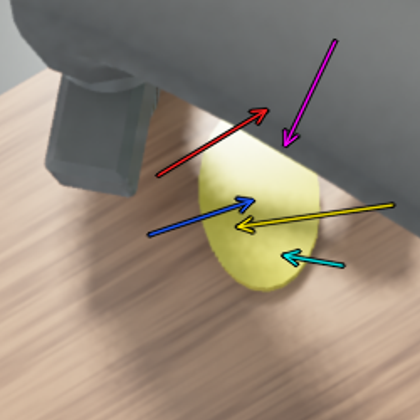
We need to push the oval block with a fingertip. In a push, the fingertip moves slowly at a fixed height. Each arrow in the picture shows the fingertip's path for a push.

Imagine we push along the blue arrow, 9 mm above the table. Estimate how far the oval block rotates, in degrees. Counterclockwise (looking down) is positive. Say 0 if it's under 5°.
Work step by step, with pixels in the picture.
The push goes from [149, 234] to [252, 200].
In the picture, it goes mostly right.
The center of mass is at [259, 198].
The push's line passes through the center of mass.
Pushing right, through the center of mass, slides it with almost no turn.
Answer: 0
